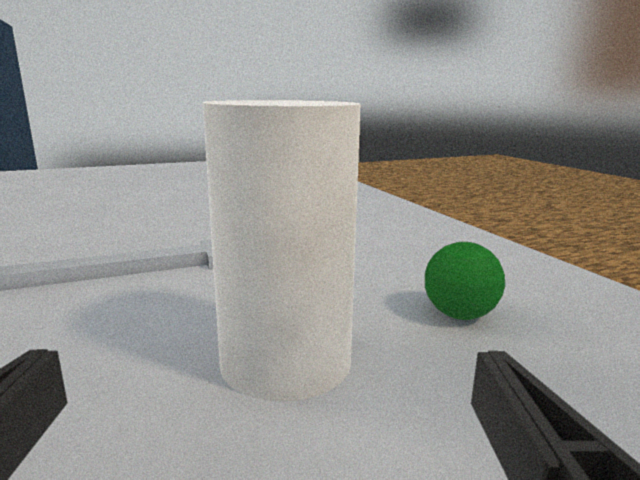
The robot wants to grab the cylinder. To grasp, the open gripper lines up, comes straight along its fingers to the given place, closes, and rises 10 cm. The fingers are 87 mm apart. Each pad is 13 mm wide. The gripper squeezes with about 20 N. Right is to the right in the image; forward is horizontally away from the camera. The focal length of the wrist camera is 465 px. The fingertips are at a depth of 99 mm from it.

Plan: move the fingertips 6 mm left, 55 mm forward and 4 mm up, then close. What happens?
The fingers miss it, and close on air.

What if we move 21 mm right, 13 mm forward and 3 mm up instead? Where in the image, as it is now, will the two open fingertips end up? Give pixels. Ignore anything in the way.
[180, 336] and [547, 337]

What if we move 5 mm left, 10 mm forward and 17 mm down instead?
[73, 411] and [431, 412]

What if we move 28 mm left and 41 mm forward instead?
[42, 293] and [337, 294]

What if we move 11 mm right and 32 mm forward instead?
[164, 309] and [477, 310]

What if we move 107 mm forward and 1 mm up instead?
[194, 227] and [395, 228]

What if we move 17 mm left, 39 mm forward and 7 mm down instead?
[78, 318] and [372, 319]

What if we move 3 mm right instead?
[79, 374] and [488, 375]

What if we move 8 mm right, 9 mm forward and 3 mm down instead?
[120, 365] and [494, 366]
